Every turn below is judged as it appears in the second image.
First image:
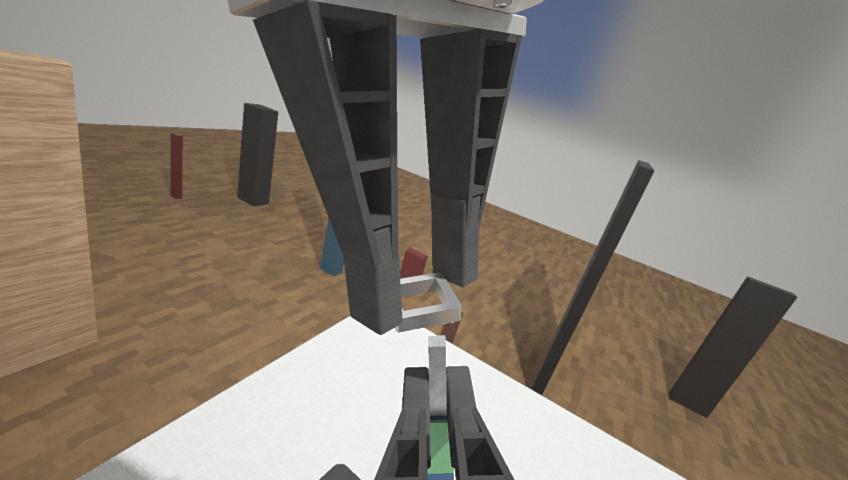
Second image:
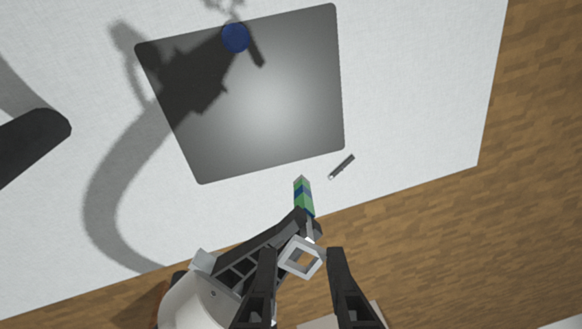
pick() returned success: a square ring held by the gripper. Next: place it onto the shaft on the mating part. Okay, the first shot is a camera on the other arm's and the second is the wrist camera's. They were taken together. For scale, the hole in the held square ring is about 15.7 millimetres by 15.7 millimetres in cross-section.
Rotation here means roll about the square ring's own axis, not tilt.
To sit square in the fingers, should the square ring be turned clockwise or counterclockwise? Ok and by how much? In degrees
counterclockwise, 31 degrees
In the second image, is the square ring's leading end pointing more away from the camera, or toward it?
away
